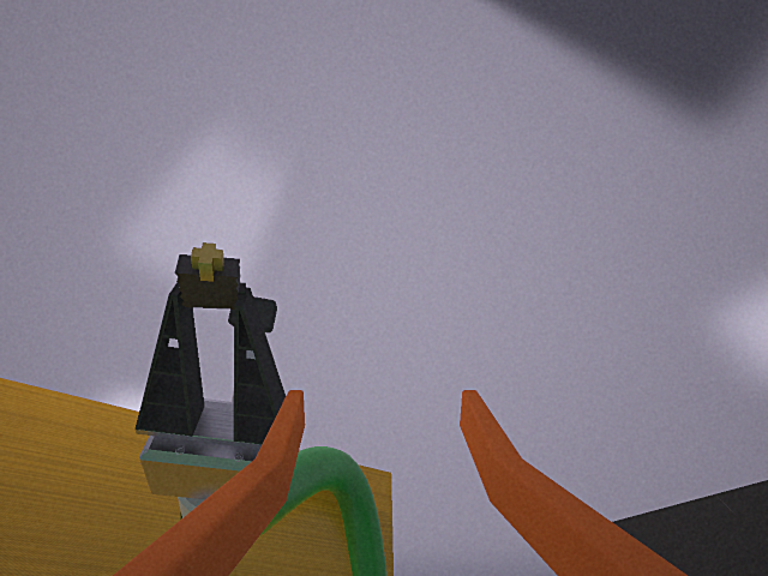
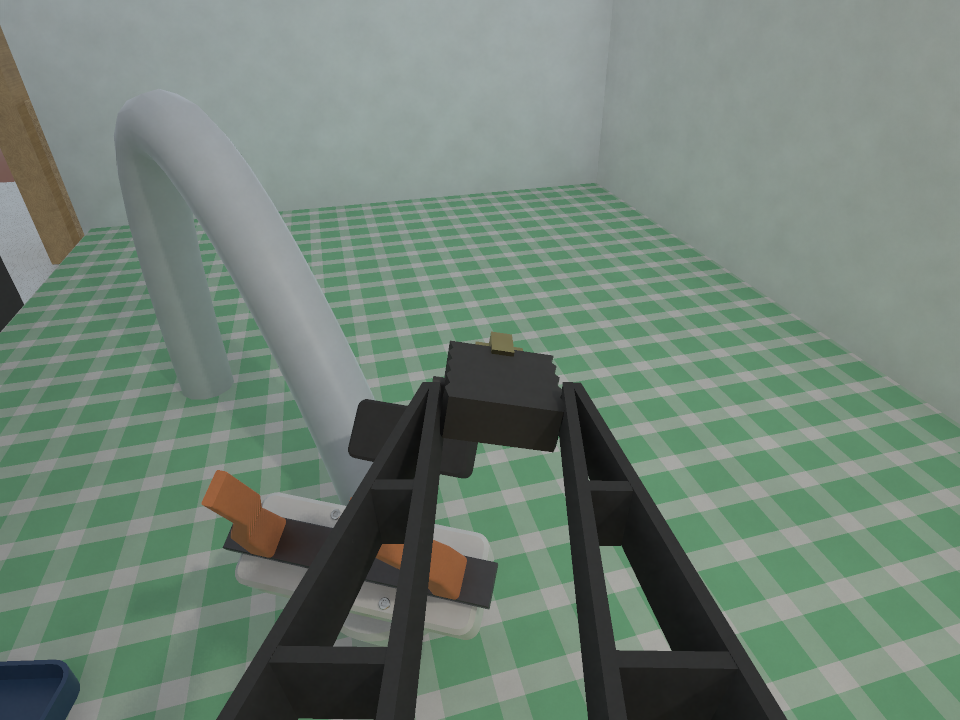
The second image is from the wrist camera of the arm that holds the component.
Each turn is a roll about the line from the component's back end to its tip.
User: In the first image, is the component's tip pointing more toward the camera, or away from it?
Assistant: Toward
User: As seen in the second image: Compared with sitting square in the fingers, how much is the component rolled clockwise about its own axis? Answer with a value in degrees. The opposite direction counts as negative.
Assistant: 10
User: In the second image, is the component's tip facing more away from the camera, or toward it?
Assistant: Away
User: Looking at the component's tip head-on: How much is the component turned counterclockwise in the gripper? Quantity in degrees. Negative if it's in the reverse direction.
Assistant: 10
